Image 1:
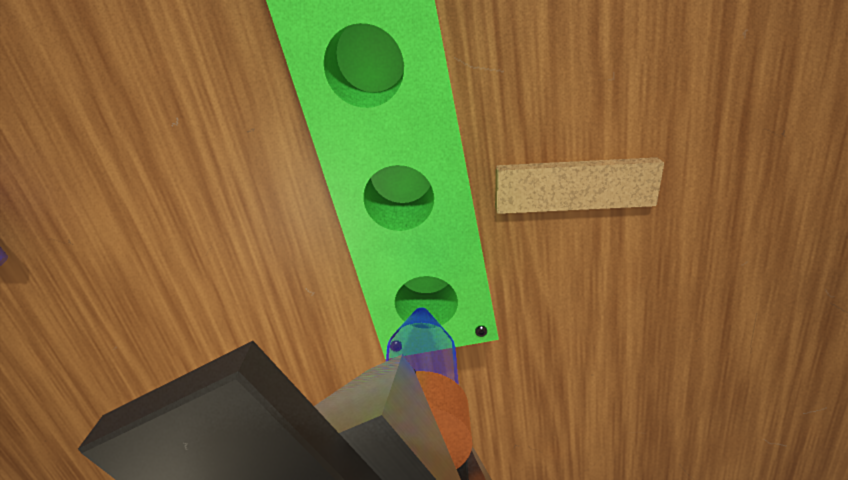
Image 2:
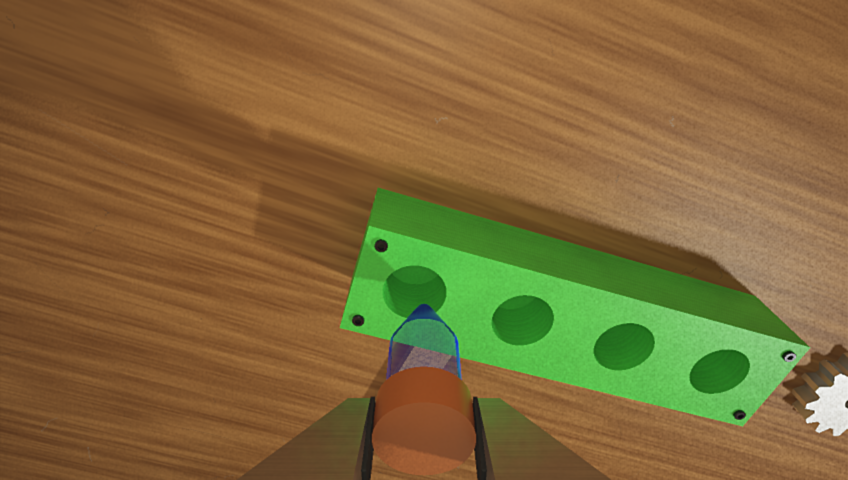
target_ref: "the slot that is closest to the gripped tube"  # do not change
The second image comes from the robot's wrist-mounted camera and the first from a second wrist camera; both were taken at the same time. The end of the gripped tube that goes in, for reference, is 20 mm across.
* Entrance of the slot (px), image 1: (426, 303)
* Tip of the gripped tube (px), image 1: (421, 313)
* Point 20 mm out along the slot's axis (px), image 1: (426, 340)
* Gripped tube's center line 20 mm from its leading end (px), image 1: (421, 355)
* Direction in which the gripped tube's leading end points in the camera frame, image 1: [0.00, -0.46, 0.89]
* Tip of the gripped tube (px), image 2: (423, 310)
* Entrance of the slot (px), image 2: (414, 293)
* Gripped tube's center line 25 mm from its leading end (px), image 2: (423, 363)
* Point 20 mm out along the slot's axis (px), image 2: (413, 329)
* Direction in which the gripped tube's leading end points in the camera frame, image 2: [0.00, -0.46, 0.89]
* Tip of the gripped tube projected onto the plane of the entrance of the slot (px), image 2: (423, 292)
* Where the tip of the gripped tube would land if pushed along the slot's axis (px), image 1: (421, 296)

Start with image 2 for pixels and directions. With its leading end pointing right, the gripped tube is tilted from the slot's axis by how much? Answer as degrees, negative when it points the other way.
0
